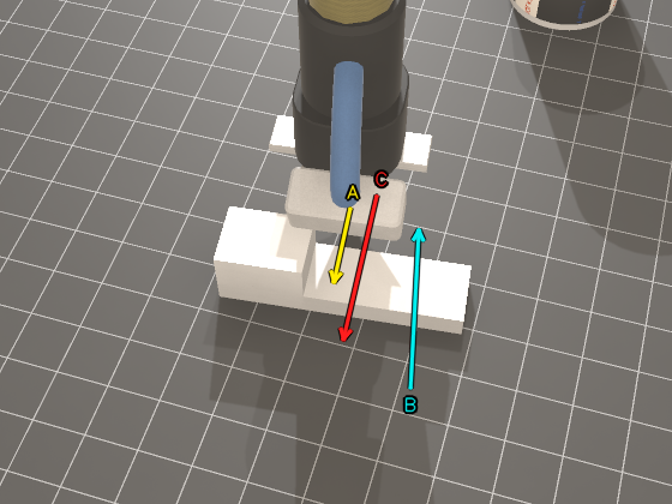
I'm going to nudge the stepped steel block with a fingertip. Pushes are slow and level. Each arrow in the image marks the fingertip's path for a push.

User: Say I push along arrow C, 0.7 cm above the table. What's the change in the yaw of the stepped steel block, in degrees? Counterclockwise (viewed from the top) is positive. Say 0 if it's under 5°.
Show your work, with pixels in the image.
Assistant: The push goes from (376, 196) to (343, 339).
In the image, it goes mostly down.
The center of mass is at (315, 269). Projected to the push's height, it's at (315, 276).
The push's line passes right of the center of mass.
Pushing down, right of the center of mass, turns it clockwise.
Answer: -49
